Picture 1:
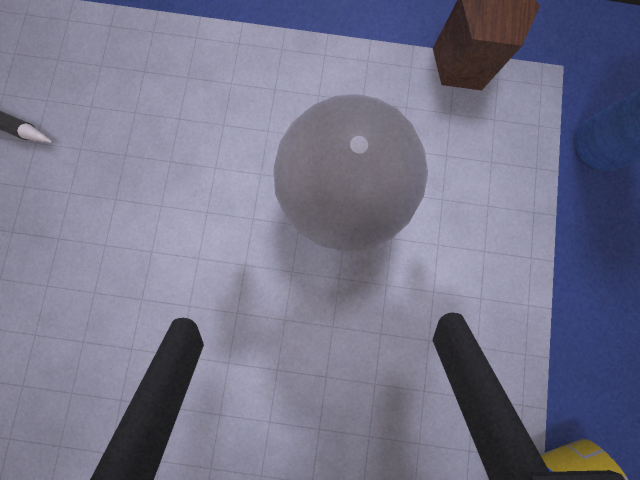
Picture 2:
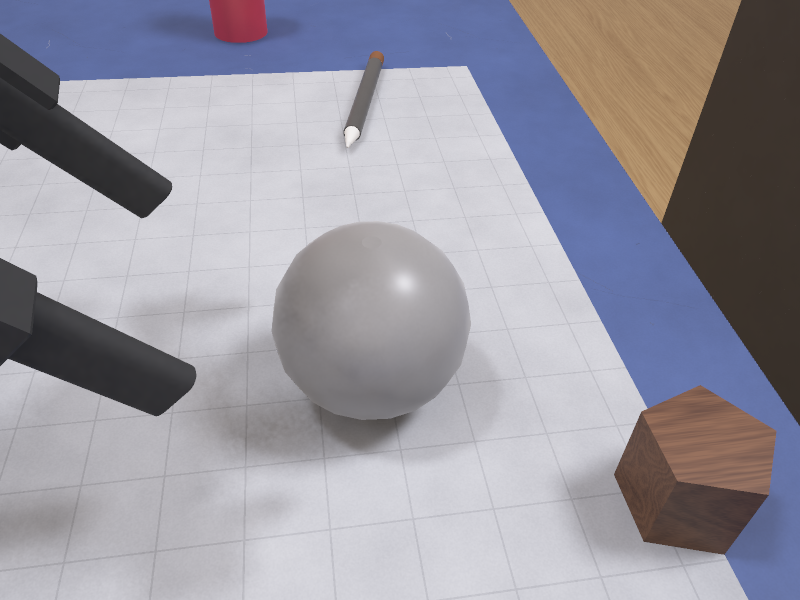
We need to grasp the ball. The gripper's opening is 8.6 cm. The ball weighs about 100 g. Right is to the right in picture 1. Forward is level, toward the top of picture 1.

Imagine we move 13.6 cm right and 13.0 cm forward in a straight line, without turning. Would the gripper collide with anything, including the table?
Yes.
